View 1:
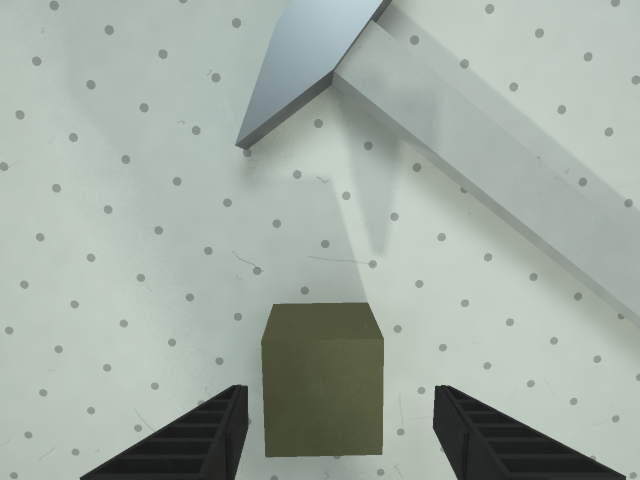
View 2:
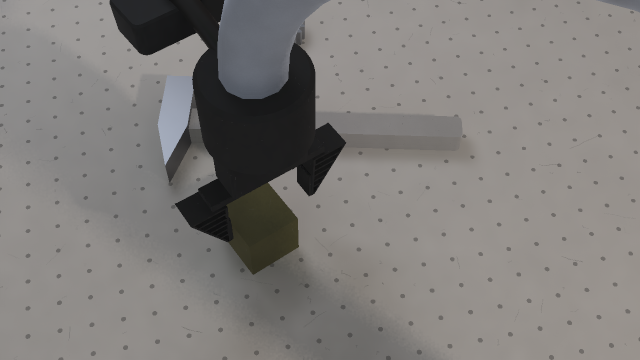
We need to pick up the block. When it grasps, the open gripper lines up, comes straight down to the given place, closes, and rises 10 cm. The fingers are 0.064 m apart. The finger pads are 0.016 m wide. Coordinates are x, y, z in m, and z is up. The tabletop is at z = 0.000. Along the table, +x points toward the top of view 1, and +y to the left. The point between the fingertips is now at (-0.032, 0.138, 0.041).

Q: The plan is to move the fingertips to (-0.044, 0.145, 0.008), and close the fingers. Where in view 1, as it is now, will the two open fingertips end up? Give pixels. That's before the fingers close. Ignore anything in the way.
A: (245, 389) and (394, 389)

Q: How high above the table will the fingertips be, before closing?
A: 0.008 m

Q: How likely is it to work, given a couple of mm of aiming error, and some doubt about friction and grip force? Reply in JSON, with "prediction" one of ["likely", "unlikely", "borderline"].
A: {"prediction": "likely"}

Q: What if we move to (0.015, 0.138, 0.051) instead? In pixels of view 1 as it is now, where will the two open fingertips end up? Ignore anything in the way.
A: (238, 280) and (449, 281)

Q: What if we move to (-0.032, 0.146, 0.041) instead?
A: (224, 406) and (410, 406)

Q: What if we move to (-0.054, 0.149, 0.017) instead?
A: (232, 425) and (387, 425)
